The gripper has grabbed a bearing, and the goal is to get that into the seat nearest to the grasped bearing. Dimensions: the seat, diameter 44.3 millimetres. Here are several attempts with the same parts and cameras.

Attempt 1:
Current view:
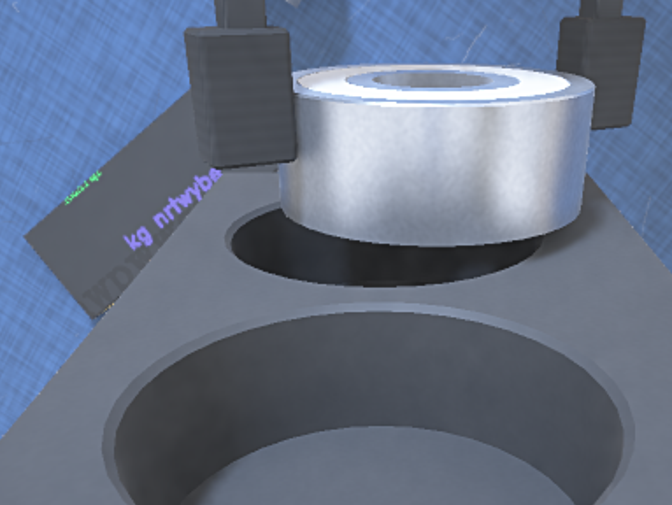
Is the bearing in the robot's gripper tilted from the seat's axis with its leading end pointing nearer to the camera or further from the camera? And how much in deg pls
1° nearer
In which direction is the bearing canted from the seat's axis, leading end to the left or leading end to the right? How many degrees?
0°
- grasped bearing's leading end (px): (430, 199)
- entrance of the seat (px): (384, 229)
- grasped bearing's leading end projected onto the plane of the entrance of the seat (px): (429, 222)
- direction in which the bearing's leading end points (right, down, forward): [0.00, 0.86, 0.51]

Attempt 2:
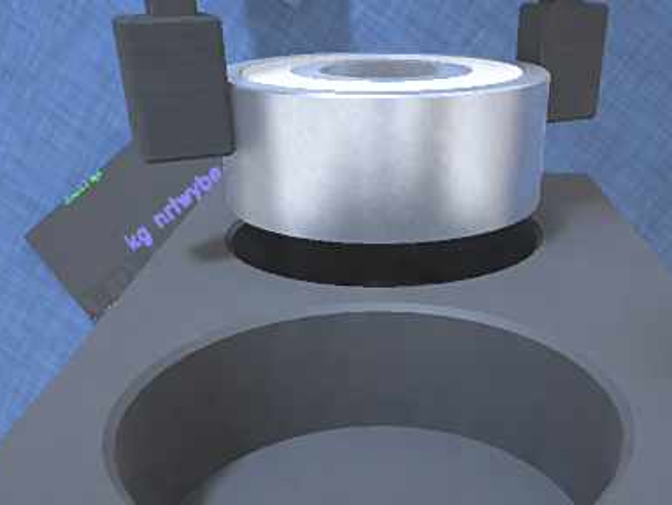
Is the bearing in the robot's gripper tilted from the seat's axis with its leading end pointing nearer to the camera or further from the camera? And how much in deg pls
0°
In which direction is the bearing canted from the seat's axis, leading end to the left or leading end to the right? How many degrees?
0°
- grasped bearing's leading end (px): (384, 194)
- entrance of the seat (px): (384, 229)
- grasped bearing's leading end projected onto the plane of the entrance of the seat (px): (384, 229)
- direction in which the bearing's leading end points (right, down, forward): [0.00, 0.85, 0.52]

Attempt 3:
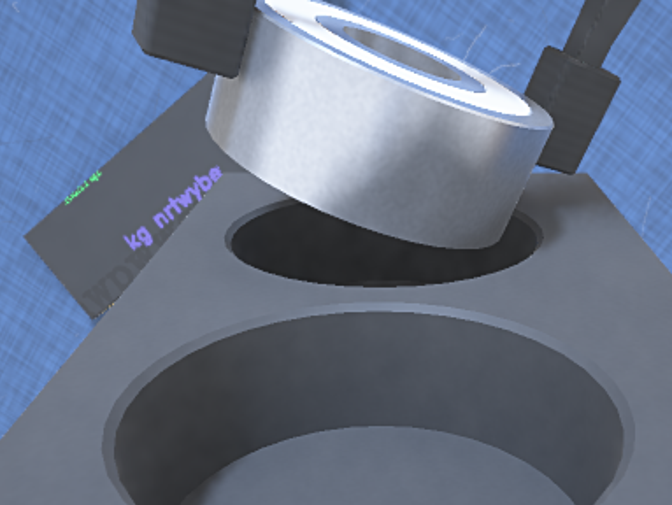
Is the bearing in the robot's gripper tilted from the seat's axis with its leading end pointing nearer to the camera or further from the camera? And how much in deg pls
3° further
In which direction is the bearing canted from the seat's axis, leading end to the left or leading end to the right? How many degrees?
21° left
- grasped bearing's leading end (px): (361, 171)
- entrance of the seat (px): (384, 229)
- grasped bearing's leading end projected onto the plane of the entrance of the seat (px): (362, 228)
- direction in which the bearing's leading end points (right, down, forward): [-0.36, 0.78, 0.51]
